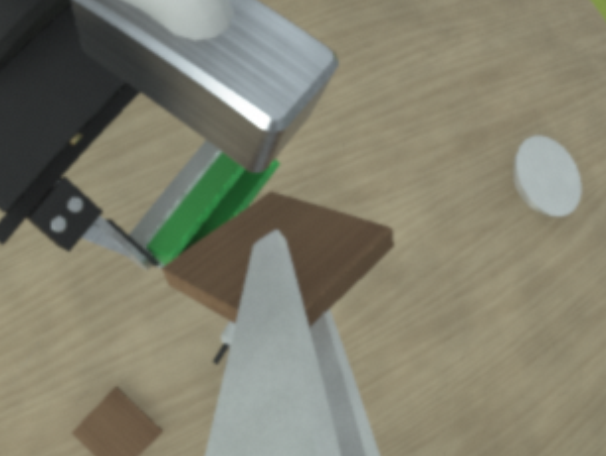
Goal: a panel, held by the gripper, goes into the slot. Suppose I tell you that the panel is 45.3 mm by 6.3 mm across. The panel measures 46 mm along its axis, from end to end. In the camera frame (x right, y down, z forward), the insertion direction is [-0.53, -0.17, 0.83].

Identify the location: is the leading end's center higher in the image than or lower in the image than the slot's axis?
lower
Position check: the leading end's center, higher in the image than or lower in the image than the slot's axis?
lower
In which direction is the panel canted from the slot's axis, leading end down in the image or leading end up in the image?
up
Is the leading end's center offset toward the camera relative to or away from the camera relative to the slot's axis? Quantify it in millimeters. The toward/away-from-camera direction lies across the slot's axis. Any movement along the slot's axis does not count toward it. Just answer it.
toward, 8 mm
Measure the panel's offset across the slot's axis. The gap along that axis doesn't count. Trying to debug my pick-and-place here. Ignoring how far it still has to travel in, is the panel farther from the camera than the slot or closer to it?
Closer
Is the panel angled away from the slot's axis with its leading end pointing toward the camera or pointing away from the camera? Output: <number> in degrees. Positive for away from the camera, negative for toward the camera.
-11
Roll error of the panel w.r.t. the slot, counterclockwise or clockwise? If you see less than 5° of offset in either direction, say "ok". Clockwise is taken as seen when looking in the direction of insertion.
clockwise
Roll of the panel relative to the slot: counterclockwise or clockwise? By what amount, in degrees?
clockwise, 21°
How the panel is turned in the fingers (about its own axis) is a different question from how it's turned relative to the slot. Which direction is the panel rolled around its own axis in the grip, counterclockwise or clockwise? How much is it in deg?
clockwise, 21°
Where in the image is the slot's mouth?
x=228, y=207
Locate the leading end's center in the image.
x=221, y=235
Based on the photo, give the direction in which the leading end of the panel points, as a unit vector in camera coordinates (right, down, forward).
[-0.65, -0.29, 0.70]
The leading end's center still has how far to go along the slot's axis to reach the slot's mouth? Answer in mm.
12 mm
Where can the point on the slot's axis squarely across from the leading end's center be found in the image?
x=249, y=211
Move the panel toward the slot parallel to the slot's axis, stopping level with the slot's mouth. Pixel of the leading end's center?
x=202, y=230
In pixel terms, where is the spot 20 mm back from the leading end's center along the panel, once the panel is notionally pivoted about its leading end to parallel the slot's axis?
x=260, y=244
